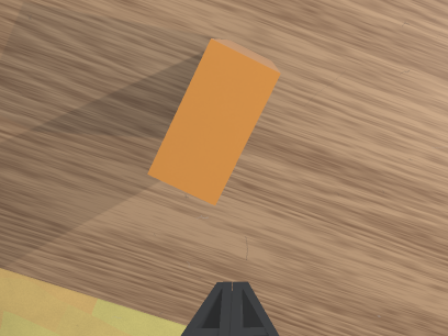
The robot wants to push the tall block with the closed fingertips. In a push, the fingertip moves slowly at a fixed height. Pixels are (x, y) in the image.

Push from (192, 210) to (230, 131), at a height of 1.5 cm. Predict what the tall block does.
It slides, and turns counterclockwise by about 10° (seen from above).

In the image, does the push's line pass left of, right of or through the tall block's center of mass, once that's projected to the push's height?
Right of it

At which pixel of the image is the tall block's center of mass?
(224, 104)

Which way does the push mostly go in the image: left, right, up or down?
up
